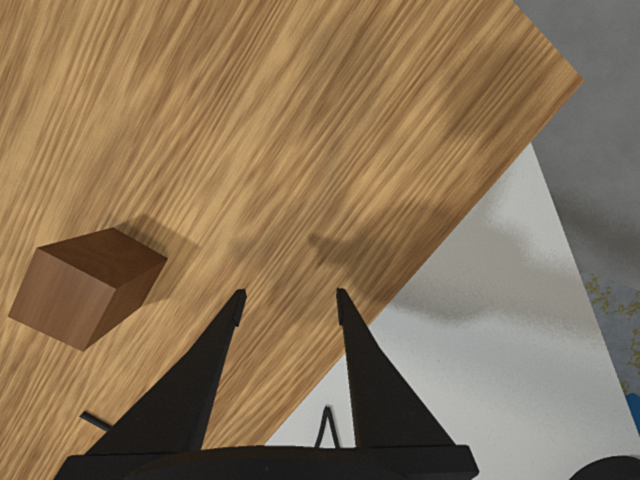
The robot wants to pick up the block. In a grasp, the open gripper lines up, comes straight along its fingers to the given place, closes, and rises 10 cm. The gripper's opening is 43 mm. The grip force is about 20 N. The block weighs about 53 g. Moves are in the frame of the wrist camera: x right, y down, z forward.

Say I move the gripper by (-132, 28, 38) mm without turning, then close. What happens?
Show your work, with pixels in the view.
Open fingertips: (54, 323) and (124, 323)
Their height above the table: 27 mm
Way in: clear.
The fingers overlap it by 19 mm from their tips.
They meet a corner or a slope.
That's too steep for friction to hold.
Answer: It slips out as the fingers close.

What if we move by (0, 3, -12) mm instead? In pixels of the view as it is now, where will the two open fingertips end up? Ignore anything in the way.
(238, 305) and (338, 304)

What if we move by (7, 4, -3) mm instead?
(260, 302) and (352, 301)

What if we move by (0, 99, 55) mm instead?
(269, 416) and (331, 415)

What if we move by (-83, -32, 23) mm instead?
(111, 228) and (188, 228)

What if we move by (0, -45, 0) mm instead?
(246, 198) and (336, 199)

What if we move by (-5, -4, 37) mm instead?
(255, 273) and (323, 273)

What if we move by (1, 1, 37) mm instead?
(265, 281) and (334, 281)

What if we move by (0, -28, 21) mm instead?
(257, 234) and (333, 234)
